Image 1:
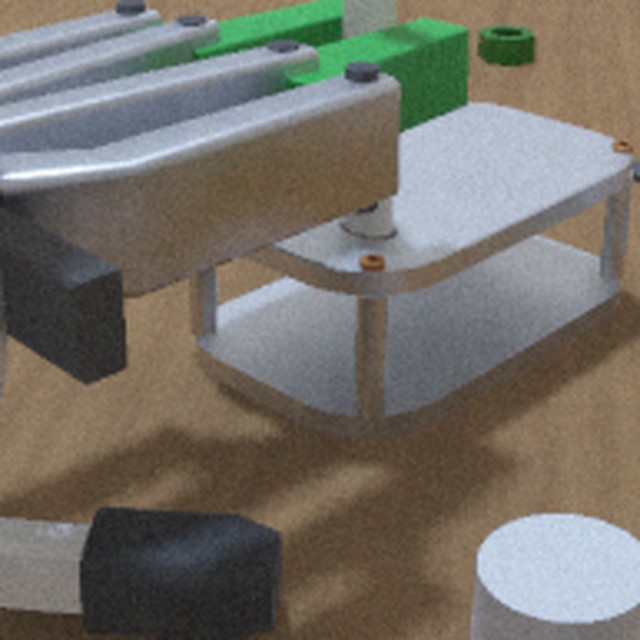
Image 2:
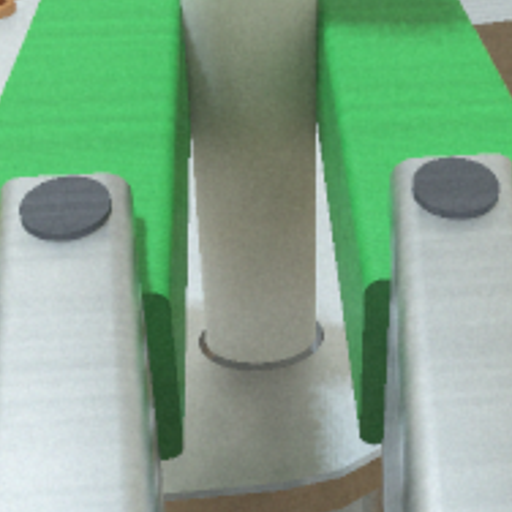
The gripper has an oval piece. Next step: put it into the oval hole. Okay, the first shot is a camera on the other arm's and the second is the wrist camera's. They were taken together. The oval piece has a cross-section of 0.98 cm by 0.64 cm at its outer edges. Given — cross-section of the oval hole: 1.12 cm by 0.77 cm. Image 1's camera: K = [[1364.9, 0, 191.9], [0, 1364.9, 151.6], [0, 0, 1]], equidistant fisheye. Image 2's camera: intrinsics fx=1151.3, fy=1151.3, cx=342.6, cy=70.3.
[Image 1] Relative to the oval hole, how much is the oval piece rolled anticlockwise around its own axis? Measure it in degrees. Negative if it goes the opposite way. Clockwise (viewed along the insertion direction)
-1.3
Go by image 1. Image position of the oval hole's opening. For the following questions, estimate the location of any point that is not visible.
(368, 228)
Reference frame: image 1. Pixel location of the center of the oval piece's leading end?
(367, 227)
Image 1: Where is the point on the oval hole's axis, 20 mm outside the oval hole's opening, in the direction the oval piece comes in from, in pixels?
(369, 113)
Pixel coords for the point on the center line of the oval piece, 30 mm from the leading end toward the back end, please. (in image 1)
(368, 52)
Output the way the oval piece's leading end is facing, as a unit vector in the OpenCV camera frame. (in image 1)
[0.04, 0.94, 0.35]
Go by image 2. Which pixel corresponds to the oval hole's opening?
(261, 337)
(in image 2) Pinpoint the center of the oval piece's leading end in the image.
(261, 338)
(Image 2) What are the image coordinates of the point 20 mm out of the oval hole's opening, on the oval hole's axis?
(255, 159)
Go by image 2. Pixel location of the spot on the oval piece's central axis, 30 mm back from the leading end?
(251, 53)
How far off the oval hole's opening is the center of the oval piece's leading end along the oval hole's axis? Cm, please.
0.01 cm
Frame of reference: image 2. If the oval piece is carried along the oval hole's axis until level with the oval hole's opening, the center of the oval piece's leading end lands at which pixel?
(261, 339)
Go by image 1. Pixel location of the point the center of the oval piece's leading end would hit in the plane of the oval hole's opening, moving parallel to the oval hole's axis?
(367, 228)
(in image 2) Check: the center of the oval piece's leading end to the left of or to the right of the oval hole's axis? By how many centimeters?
0.00 cm
